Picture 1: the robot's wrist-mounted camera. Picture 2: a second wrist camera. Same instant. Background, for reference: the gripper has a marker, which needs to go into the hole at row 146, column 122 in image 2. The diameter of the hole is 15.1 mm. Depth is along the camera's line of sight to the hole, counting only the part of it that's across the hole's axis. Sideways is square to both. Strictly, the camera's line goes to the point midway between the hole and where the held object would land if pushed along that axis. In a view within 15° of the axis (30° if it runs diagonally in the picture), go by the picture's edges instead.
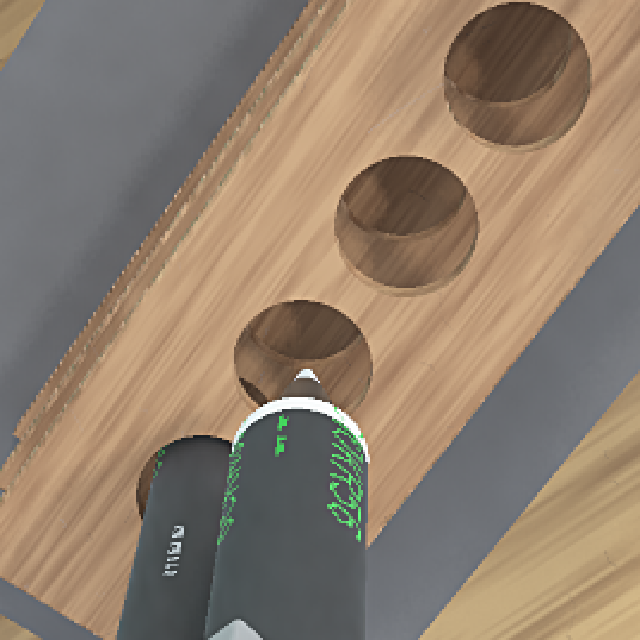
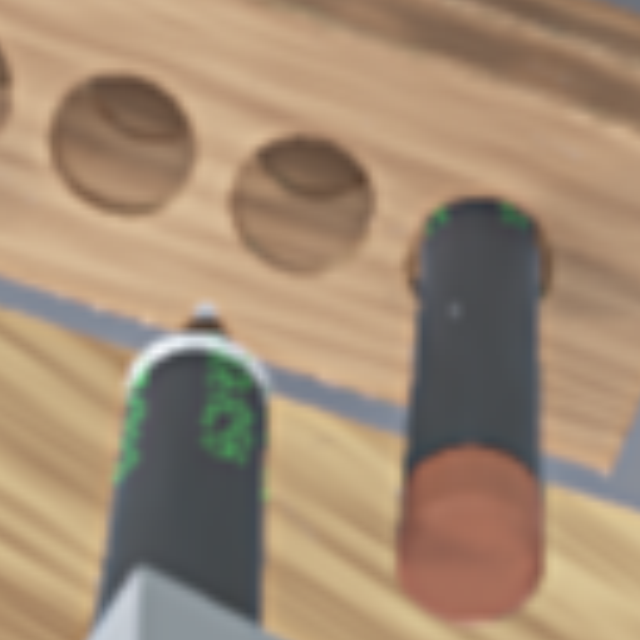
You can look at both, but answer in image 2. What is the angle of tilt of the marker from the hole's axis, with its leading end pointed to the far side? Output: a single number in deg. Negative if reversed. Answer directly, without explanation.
+2
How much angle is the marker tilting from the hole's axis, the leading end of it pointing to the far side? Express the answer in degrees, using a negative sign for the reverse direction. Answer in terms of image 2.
+2
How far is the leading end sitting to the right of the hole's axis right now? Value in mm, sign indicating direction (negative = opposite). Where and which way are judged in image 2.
+12.7
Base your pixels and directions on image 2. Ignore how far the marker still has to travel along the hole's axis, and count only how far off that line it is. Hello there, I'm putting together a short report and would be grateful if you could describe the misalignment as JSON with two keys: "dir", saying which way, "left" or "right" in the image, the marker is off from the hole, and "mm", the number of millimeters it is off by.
{"dir": "right", "mm": 12.7}
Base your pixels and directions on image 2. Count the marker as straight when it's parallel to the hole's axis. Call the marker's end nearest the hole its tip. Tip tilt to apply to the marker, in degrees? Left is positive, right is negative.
-4°
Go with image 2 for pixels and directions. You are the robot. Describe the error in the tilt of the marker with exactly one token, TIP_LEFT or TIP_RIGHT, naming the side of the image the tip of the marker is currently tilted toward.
TIP_LEFT
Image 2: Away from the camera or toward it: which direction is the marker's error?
Away from the camera.
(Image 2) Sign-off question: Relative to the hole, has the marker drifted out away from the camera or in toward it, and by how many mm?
Out away from the camera, 2.7 mm
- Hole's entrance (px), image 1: (406, 227)
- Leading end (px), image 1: (307, 374)
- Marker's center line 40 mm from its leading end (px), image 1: (289, 582)
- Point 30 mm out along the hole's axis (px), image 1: (414, 317)
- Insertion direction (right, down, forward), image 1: [-0.05, -0.47, 0.88]
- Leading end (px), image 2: (206, 310)
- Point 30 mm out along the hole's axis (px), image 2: (70, 269)
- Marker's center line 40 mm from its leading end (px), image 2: (187, 528)
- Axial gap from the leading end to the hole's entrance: 22.4 mm
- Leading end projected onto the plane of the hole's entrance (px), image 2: (233, 216)
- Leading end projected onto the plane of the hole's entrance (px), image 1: (311, 303)
